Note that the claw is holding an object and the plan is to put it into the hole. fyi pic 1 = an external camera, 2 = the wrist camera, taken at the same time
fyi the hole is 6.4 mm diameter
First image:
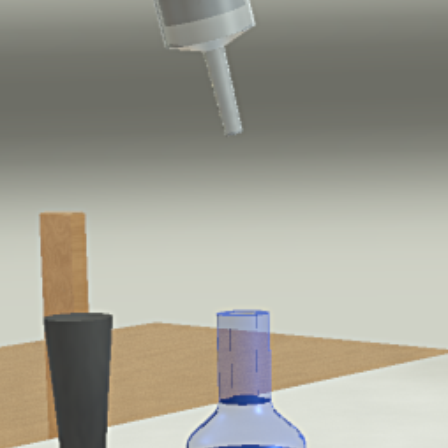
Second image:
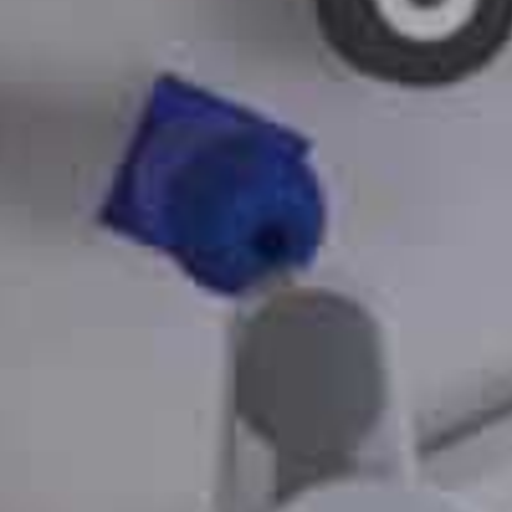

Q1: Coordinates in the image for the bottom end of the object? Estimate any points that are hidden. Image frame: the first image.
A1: (234, 133)
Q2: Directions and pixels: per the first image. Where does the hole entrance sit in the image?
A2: (243, 313)
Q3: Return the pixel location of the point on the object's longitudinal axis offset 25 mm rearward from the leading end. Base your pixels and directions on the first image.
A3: (208, 29)
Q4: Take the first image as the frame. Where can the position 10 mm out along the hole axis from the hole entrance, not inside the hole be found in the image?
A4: (242, 271)
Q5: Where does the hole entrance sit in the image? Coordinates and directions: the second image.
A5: (271, 240)
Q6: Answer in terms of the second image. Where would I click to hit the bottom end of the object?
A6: (306, 276)
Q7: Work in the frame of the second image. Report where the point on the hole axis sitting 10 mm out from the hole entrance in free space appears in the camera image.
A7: (281, 249)
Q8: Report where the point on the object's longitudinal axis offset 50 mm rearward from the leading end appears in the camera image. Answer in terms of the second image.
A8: (313, 443)
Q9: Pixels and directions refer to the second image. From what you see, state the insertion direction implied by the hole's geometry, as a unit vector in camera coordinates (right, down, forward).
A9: [-0.16, -0.23, 0.96]
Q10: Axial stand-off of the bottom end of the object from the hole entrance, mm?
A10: 42.8 mm
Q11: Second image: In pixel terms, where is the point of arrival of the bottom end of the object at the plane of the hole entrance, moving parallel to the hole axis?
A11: (261, 236)
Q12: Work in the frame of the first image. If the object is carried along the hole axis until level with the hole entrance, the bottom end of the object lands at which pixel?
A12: (238, 312)
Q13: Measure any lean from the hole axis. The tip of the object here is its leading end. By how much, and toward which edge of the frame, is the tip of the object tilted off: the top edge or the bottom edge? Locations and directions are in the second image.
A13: 13° toward the top edge
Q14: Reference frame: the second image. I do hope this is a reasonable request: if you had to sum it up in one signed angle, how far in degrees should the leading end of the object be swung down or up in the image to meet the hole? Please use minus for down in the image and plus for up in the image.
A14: -13°
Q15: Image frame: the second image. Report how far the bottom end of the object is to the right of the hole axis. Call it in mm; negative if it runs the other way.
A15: -1.6
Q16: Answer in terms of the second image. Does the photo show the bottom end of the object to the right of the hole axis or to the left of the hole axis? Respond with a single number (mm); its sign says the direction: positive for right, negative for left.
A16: -1.6
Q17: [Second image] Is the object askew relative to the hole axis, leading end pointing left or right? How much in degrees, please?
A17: Right, 8°
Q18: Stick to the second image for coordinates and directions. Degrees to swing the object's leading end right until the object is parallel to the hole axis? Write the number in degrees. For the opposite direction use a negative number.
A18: -8
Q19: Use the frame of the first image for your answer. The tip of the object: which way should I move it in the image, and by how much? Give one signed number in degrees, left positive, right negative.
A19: 12°
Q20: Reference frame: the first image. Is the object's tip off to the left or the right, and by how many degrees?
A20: The right, 12°
